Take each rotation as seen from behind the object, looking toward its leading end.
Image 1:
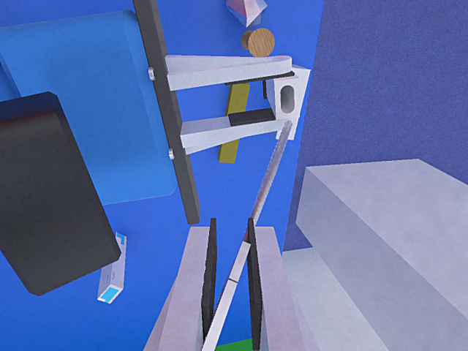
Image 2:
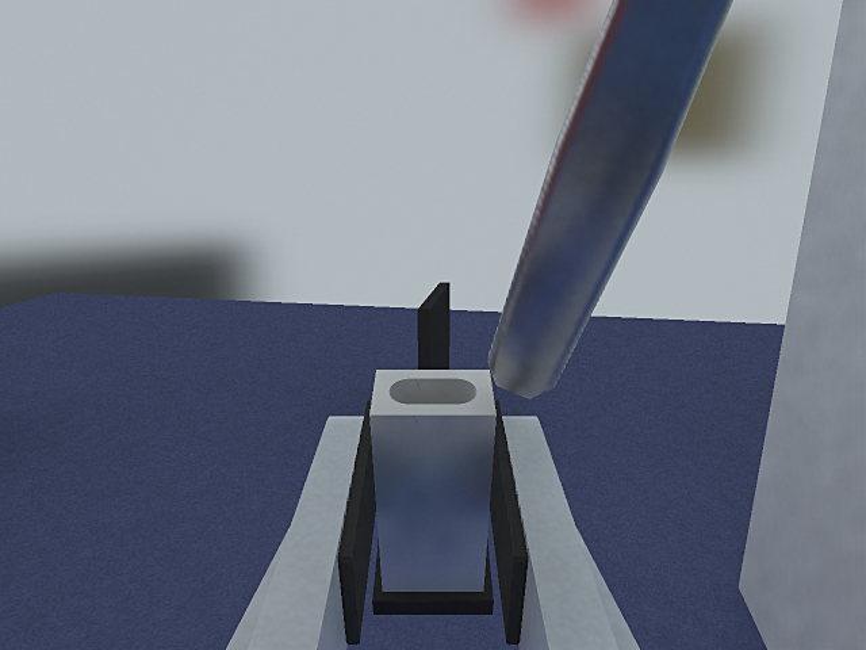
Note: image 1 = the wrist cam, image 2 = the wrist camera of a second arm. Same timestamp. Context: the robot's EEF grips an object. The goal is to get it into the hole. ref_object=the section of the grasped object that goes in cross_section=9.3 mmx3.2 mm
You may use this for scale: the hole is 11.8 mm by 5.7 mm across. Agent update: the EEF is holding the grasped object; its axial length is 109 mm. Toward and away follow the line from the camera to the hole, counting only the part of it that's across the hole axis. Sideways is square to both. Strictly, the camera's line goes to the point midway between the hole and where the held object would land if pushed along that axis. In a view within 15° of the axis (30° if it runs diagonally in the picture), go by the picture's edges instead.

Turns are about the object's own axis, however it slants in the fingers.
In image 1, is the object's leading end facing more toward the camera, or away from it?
away
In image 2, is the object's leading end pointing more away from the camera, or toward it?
away
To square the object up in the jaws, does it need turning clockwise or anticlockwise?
anticlockwise
